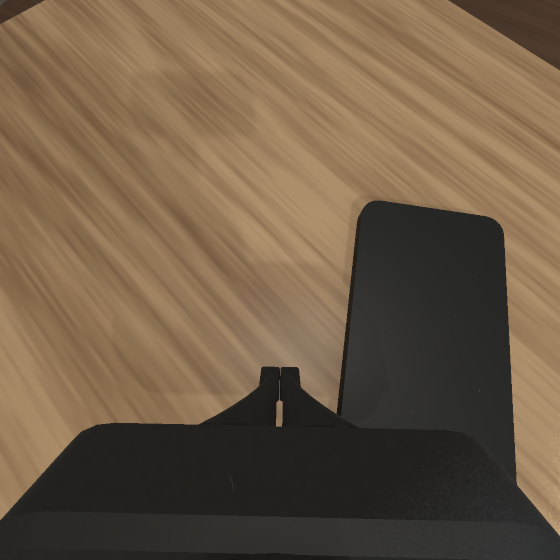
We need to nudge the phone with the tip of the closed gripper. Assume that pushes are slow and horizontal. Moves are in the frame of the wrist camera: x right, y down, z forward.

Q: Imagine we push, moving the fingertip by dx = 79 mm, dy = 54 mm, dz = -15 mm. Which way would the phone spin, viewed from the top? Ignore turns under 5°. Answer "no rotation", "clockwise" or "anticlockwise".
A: anticlockwise
